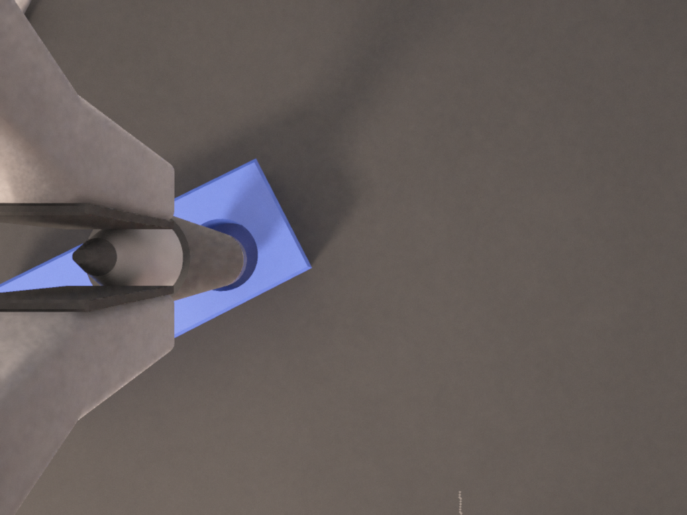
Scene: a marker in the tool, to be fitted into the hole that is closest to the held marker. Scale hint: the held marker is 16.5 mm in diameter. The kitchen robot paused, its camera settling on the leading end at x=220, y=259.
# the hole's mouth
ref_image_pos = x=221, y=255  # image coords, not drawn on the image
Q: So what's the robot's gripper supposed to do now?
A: It's lined up and straight, so push it straight in.
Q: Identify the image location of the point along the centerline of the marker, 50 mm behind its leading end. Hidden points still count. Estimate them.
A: x=184, y=259
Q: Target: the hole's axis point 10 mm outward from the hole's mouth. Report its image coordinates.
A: x=216, y=254
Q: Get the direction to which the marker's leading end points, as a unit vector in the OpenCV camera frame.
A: [-0.07, 0.01, 1.00]
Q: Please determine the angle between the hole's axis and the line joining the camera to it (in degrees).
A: 9 deg
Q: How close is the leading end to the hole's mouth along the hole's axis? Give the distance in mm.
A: Hard to tell when looking along the axis: probably 3 to 22 mm. A side view would settle it.
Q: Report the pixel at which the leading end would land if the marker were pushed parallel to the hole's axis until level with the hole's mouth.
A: x=225, y=259
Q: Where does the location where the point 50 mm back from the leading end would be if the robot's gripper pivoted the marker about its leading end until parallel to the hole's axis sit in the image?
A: x=185, y=261
